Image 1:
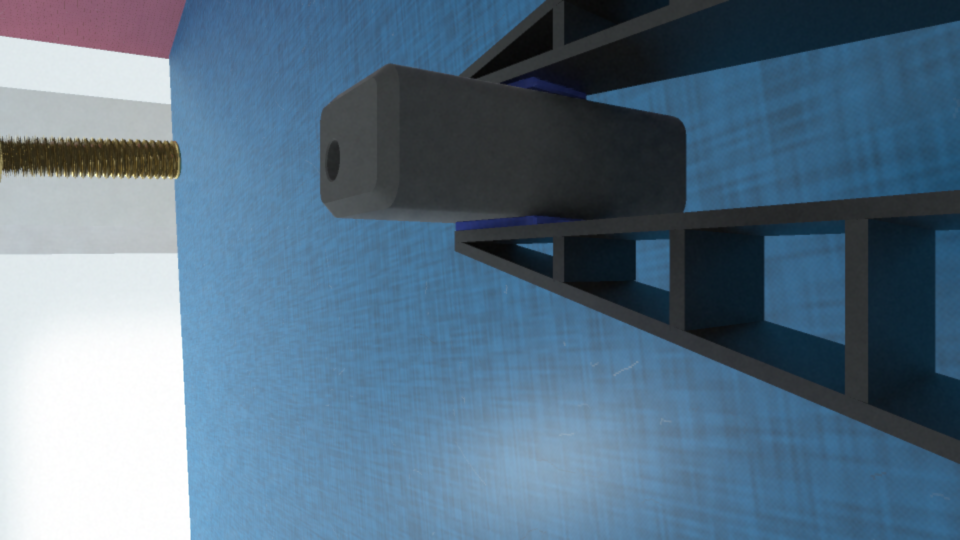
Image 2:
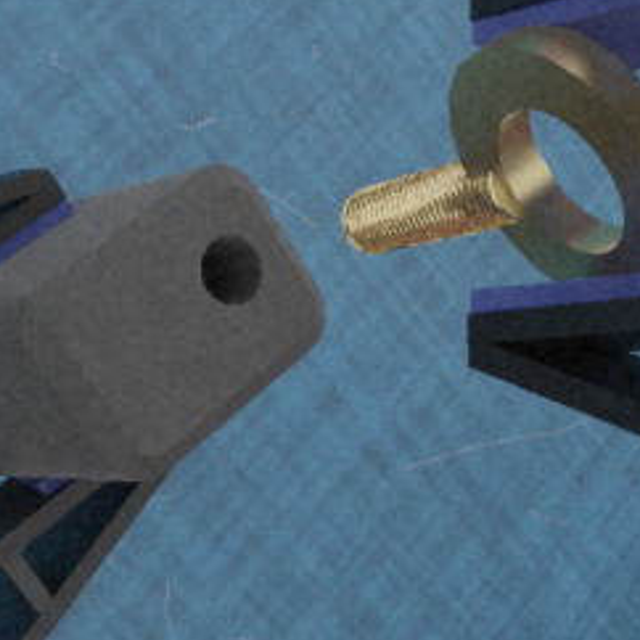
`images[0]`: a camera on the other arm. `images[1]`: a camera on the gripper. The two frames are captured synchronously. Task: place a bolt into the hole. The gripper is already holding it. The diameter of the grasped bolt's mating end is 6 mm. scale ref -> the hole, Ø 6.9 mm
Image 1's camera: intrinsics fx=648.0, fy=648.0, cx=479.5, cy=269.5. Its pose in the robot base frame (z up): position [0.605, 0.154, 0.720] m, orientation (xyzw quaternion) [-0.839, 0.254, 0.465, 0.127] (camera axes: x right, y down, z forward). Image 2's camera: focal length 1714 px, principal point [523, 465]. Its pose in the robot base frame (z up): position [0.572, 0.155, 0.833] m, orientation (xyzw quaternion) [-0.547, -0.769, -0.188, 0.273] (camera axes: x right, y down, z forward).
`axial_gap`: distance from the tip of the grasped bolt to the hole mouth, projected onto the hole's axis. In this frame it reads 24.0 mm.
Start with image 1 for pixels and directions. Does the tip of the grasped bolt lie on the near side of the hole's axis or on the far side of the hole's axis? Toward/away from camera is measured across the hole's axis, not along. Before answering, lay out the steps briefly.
Image 1: tip at [176, 160], hole at [332, 160]
Image 2: tip at [370, 221], hole at [232, 271]
Let g be the gap along the axis, d the offset away from image 1's camera, and s the offset downward in image 1
s ≈ 2.2 mm
In image 1 it looks 23.0 mm out along the axis: 0.94 g + 0.33 d = 23.0
In image 2 it looks 12.6 mm out along the axis: 0.5 g + 0.83 d - 0.24 s = 12.6
Solving: g = 24.0 mm, d = 1.4 mm
Answer: far side
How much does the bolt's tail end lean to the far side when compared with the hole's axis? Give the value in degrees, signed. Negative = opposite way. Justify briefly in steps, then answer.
If it were straight, the bolt would be seen about 83° from end-on
It's seen about 77° from end-on
Its tail end leans 83 - 77 = 6° to the near side, so its tip points to the far side
Answer: -6
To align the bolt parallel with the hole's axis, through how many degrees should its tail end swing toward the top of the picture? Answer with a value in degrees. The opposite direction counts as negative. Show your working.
Tip at [176, 160]
10 mm back along its center line: [101, 158]
If it were straight, that would be at [100, 153]
The difference has a component of 4.4 px toward the bottom of the picture
At about 7.04 px/mm, that's 4.4 / 7.04 = 0.6 mm
Its tail end leans asin(0.6 / 10) = 3° that way, so its tip points toward the top of the picture
Answer: 3
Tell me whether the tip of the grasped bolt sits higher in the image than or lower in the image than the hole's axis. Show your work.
Tip at [176, 160], hole at [332, 160]
Gap along the axis ≈ 24.0 mm
Pushed straight in, it lands at [329, 172]
Its miss has a component of 12.8 px toward the bottom of the picture
Scale that way ≈ 5.89 px/mm
Offset = 12.8 / 5.89 = 2.2 mm
Answer: lower
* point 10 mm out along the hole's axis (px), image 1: [272, 154]
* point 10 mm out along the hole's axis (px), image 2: [285, 262]
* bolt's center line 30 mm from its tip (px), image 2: [557, 174]
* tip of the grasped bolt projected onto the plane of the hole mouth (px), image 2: [233, 245]
